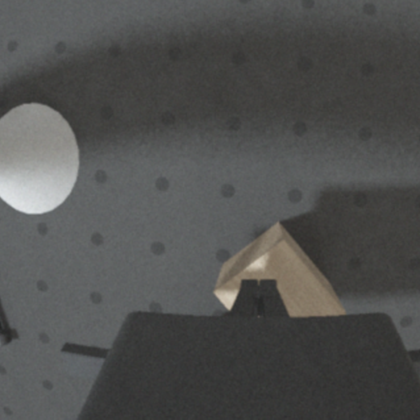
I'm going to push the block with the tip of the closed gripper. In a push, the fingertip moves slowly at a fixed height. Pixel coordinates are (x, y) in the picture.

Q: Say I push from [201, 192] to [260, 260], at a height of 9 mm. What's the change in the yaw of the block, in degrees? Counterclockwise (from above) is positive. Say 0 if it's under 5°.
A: 0
